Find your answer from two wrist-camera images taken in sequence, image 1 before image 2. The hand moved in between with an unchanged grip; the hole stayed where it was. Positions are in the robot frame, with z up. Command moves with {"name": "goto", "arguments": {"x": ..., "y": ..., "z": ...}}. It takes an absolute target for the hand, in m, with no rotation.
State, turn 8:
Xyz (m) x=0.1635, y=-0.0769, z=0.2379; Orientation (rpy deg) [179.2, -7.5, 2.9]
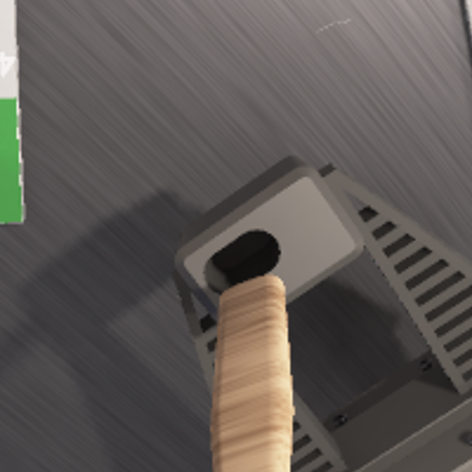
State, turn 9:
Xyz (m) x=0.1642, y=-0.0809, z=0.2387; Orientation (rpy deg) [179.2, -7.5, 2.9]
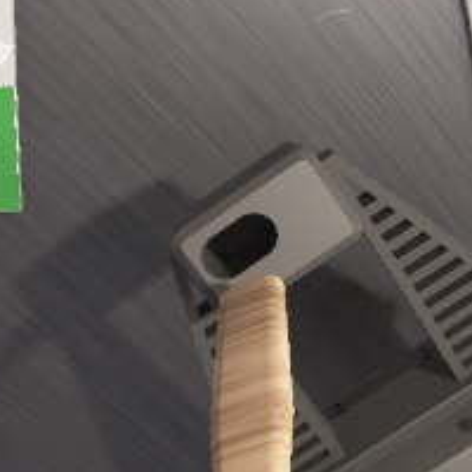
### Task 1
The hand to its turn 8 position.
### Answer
{"name": "goto", "arguments": {"x": 0.1635, "y": -0.0769, "z": 0.2379}}
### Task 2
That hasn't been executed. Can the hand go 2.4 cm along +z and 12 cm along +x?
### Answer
{"name": "goto", "arguments": {"x": 0.2842, "y": -0.0809, "z": 0.2627}}
